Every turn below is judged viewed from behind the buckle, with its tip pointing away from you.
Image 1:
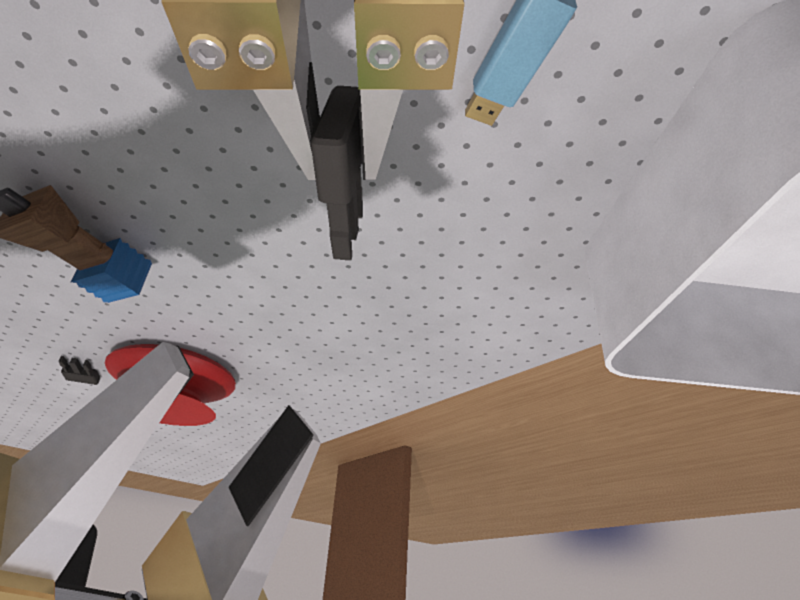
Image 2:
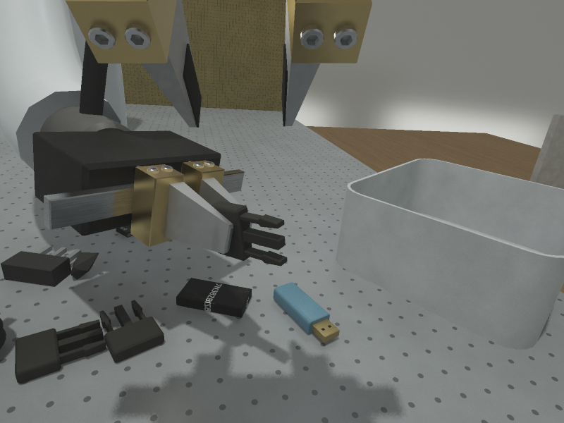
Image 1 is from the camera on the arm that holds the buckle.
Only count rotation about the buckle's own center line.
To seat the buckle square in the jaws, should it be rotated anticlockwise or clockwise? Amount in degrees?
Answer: Anticlockwise, 9°
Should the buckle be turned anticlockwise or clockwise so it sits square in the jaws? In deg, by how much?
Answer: Anticlockwise, 9°
